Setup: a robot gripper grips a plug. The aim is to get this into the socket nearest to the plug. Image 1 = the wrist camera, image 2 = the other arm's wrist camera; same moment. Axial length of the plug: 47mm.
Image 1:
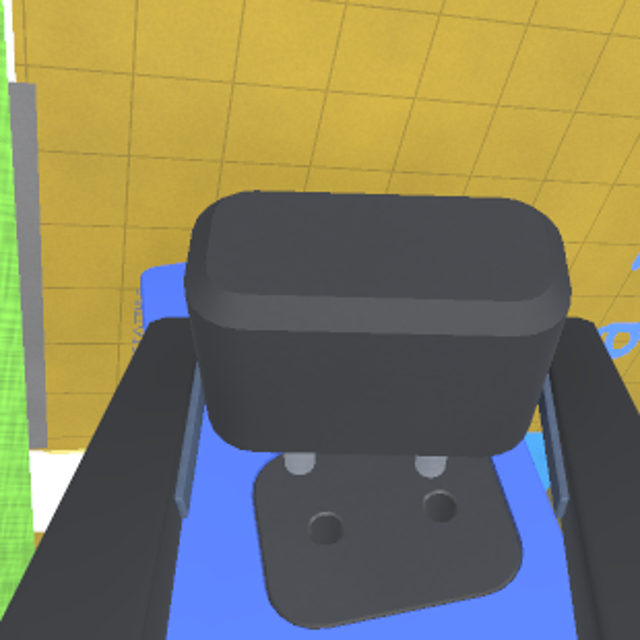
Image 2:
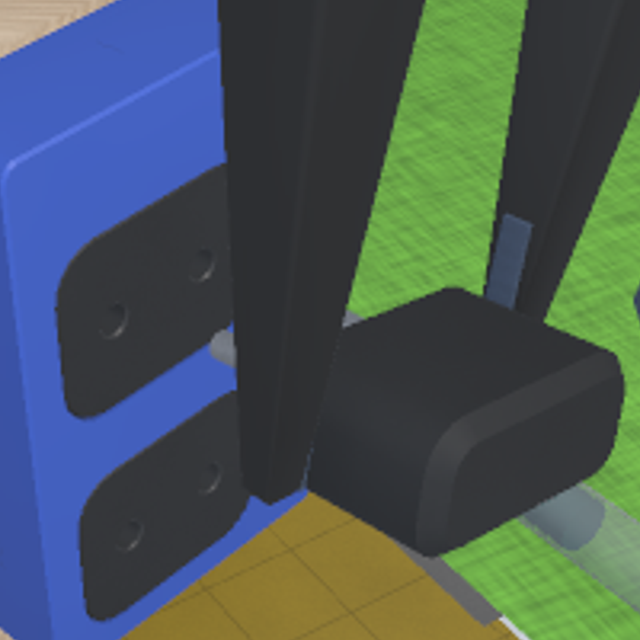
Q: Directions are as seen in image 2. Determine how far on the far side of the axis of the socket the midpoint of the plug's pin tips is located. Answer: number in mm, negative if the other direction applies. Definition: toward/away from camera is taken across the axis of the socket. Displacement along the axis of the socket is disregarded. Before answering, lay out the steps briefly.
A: Image 2: tip at (264, 325), socket at (159, 292)
Image 1: tip at (364, 464), socket at (383, 517)
Let g be the gap along the axis, d the offset away from image 2's camera, and s the offset downward in image 2
s ≈ -3.2 mm
In image 2 it looks 15.6 mm out along the axis: 0.81 g + 0.58 d = 15.6
In image 1 it looks -2.9 mm across the axis (right is positive): -0.84 d + 0.54 s = -2.9
Solving: g = 18.3 mm, d = 1.4 mm
=> +1.4
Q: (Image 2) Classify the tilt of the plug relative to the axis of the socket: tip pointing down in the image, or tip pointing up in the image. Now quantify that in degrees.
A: down, 2°
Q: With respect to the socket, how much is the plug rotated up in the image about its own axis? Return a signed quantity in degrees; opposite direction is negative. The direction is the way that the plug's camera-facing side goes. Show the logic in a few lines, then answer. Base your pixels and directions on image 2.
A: Across its tip, its midline runs from (262, 337) to (265, 312)
Matched to the socket, that would run from (264, 336) to (263, 313)
So it's rolled about 12° up in the image
=> +12
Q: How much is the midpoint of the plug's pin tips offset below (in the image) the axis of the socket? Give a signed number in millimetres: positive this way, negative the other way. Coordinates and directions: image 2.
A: -3.2
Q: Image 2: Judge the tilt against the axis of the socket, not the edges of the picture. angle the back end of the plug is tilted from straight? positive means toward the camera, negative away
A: +4°
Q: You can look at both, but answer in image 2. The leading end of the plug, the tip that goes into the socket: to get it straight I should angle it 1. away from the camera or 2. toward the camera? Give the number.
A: 2
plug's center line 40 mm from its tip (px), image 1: (376, 287)
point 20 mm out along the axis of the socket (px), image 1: (385, 447)
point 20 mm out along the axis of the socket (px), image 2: (258, 347)
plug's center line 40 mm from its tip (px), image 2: (492, 436)
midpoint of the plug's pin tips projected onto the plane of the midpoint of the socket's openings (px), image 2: (174, 276)
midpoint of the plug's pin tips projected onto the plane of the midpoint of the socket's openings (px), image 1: (365, 527)
